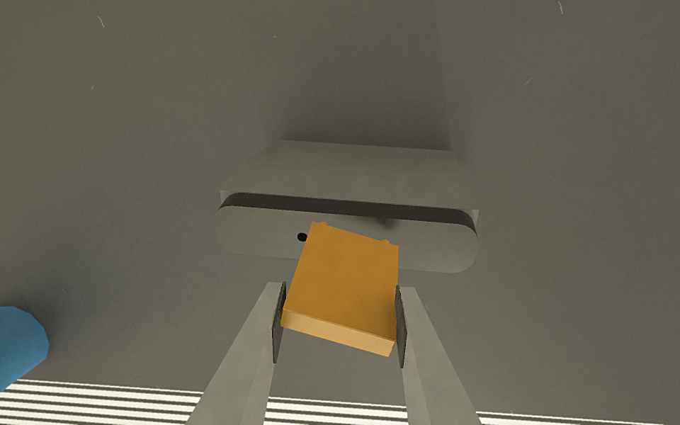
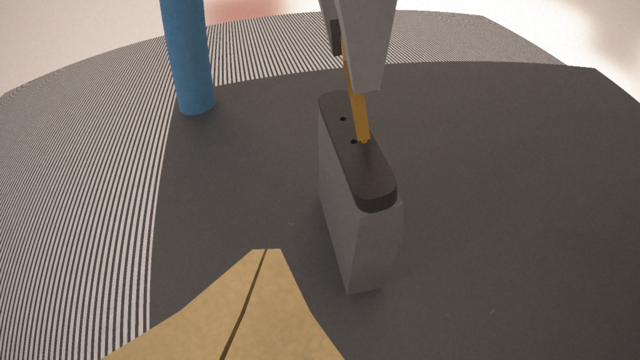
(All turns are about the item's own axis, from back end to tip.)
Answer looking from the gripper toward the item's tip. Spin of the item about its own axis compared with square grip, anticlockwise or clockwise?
Clockwise
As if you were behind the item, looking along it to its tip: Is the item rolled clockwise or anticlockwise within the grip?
Clockwise
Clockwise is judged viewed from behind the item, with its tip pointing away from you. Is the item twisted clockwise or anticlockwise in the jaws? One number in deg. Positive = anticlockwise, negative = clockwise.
-13
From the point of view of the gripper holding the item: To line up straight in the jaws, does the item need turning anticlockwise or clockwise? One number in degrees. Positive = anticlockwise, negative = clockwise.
13
